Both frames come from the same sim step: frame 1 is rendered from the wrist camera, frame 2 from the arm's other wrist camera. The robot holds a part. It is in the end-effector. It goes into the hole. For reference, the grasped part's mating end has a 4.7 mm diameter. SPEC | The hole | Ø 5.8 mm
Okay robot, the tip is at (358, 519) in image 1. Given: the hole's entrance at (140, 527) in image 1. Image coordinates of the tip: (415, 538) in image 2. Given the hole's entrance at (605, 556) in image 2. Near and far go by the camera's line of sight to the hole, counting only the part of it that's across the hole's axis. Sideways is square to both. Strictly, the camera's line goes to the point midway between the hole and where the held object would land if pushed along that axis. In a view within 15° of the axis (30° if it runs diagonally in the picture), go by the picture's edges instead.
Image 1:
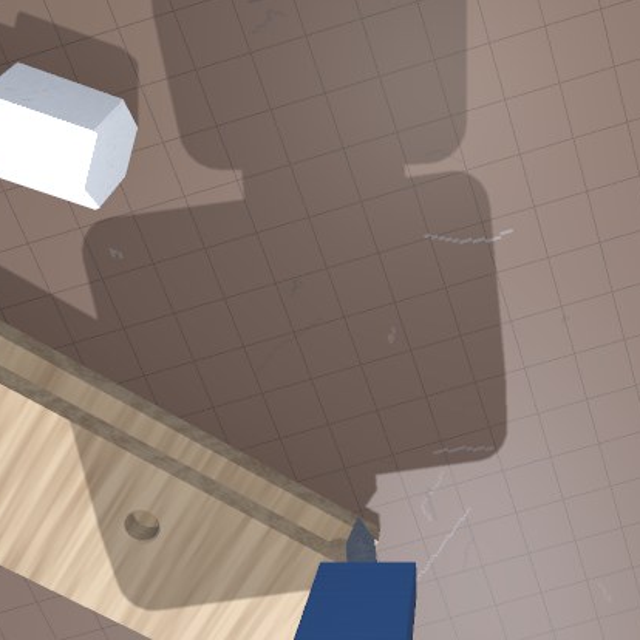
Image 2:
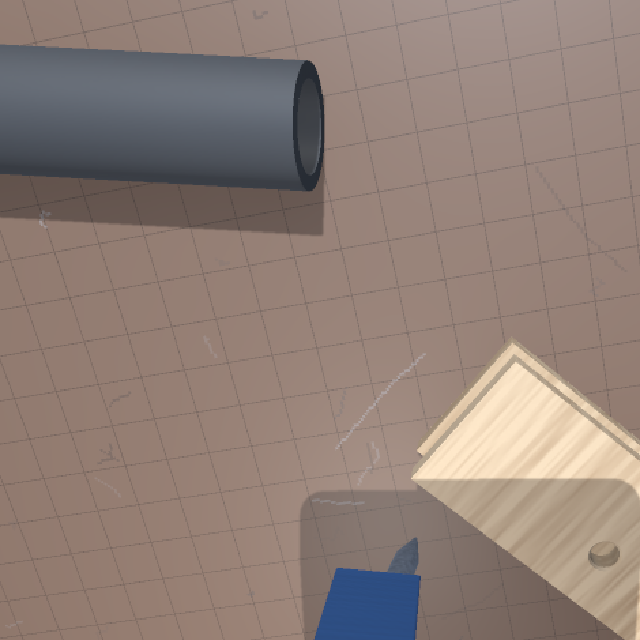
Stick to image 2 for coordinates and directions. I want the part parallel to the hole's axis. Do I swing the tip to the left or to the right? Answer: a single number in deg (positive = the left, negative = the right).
8
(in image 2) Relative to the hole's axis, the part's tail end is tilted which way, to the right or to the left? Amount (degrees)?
8° left
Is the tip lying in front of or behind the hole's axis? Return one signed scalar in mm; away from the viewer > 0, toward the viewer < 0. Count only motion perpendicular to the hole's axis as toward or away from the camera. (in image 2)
-6
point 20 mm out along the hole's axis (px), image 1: (86, 607)
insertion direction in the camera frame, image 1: [-0.03, -0.25, 0.97]
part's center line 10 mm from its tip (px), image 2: (402, 568)
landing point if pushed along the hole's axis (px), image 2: (415, 538)
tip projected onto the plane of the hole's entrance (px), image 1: (358, 519)
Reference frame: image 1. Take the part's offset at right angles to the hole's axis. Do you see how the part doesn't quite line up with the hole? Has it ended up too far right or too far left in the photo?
It's ended up too far right.
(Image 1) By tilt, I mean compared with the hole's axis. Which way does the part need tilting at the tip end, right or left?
Right
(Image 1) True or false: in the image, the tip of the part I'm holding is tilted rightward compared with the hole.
False
